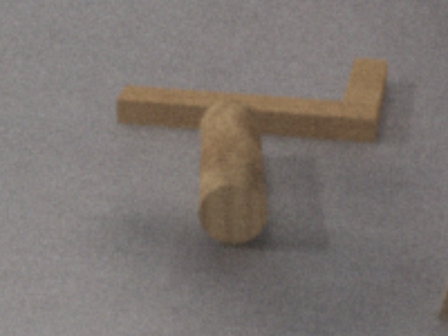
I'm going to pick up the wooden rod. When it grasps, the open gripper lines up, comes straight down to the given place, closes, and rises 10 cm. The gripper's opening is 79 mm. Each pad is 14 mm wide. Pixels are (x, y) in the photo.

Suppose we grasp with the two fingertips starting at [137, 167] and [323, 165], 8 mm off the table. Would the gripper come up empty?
No
